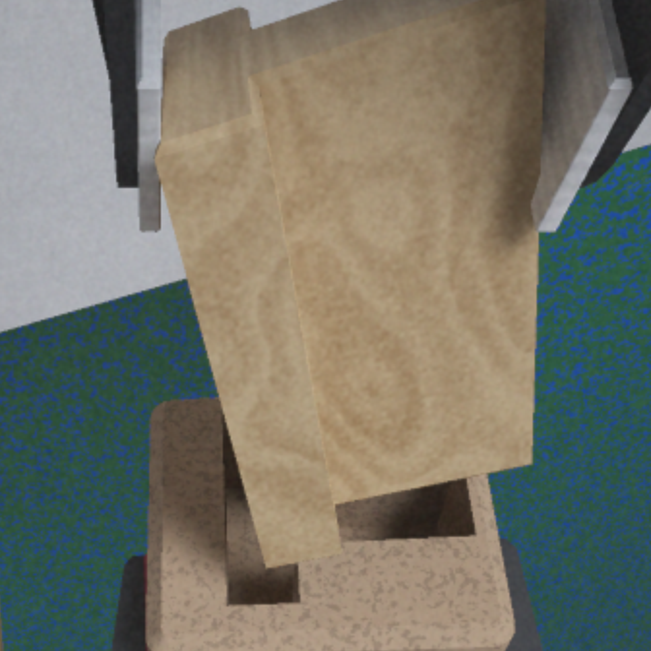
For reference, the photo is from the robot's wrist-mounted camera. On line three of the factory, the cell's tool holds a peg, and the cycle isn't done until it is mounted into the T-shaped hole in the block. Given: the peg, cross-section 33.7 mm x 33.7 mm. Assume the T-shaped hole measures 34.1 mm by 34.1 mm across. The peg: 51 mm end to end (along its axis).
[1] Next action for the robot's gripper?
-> Swing the peg's back end 14° right and 11° closer to the camera, pivoting on its tip. Shift the peg 5 mm left and 1 mm closer to the camera. Then guide it straight in.
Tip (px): [385, 462]
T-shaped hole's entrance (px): [344, 497]
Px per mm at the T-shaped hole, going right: 7.2
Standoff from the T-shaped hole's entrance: 7 mm
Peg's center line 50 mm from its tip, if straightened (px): [462, 72]
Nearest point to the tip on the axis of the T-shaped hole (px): [349, 464]
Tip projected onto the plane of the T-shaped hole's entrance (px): [378, 494]
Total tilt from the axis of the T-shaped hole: 18°
